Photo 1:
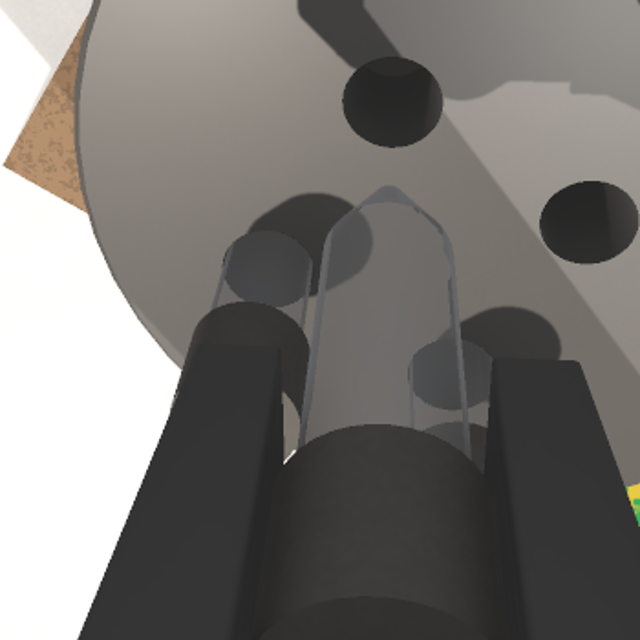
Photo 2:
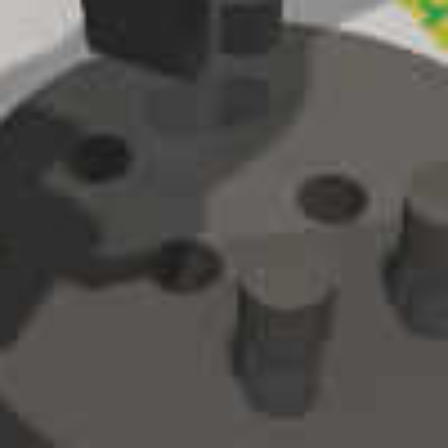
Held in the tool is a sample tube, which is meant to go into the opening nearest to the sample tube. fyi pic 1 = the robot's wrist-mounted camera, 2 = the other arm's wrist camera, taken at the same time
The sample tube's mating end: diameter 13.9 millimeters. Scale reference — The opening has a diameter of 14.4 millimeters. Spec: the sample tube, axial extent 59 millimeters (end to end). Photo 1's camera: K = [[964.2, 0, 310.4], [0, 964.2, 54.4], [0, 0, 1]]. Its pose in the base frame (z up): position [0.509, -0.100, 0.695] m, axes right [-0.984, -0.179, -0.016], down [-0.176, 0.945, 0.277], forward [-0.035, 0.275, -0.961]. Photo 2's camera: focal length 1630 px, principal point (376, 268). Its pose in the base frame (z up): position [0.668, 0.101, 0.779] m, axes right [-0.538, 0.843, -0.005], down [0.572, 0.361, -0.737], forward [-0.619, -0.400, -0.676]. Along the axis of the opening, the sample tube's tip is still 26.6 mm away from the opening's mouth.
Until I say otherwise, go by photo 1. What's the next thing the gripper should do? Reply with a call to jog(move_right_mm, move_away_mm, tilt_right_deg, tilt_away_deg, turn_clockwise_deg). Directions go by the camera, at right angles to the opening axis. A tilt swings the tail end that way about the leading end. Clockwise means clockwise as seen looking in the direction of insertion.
jog(0.2, 0.2, 0, 0, 0)
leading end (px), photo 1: (389, 197)
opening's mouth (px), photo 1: (392, 103)
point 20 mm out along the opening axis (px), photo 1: (391, 171)
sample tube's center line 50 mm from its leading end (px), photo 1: (381, 567)
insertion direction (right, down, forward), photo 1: [0.09, -0.38, 0.92]
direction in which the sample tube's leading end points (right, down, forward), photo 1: [0.09, -0.38, 0.92]
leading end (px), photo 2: (180, 170)
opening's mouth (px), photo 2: (184, 266)
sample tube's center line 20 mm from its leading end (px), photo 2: (178, 90)
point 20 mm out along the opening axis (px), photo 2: (182, 195)
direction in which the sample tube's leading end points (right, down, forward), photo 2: [-0.07, 0.66, 0.75]
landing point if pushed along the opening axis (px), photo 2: (183, 266)
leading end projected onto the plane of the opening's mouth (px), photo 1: (391, 101)
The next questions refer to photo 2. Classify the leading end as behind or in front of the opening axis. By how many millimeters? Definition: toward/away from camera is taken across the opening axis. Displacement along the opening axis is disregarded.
0.0 mm
